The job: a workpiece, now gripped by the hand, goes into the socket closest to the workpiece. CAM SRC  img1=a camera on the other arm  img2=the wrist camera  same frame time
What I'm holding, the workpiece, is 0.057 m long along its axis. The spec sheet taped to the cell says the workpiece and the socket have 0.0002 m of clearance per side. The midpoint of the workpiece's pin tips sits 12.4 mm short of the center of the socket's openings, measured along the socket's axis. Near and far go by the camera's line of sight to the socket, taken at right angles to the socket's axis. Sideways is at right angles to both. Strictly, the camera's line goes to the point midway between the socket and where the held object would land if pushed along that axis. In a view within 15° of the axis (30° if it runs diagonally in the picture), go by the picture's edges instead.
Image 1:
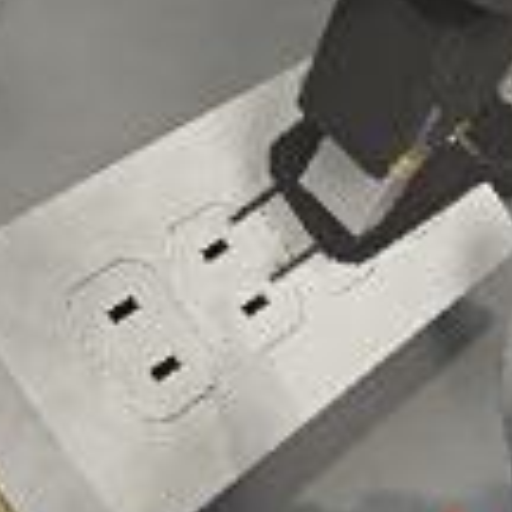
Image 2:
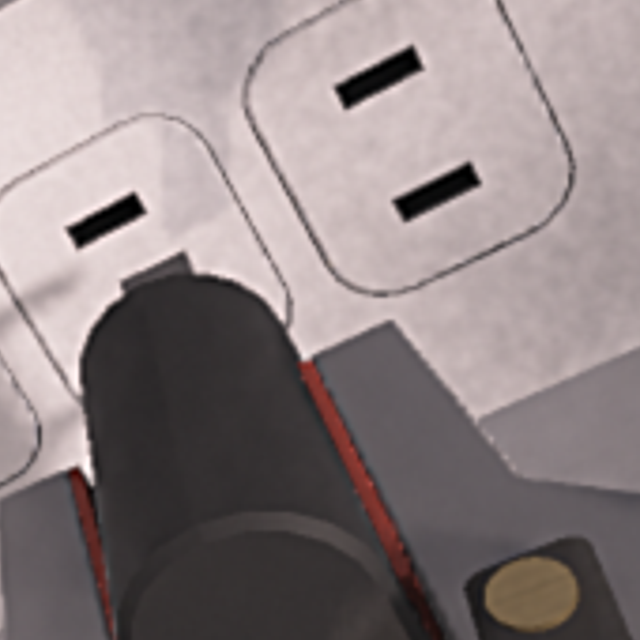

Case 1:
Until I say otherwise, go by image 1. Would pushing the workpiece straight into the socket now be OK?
No. Shift the workpiece 2 mm toward the bottom of the picture and 3 mm away from the viewer. Then push it straight in.
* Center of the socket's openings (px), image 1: (235, 277)
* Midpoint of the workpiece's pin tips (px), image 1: (259, 246)
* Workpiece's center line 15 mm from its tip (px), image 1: (308, 209)
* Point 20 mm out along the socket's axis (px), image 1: (298, 230)
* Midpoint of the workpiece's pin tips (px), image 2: (187, 327)
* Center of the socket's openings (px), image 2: (136, 274)
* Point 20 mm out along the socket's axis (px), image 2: (158, 359)
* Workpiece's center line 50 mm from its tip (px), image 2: (278, 637)
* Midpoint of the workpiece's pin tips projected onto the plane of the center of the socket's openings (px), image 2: (171, 277)
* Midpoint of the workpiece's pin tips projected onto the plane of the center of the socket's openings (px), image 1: (221, 274)
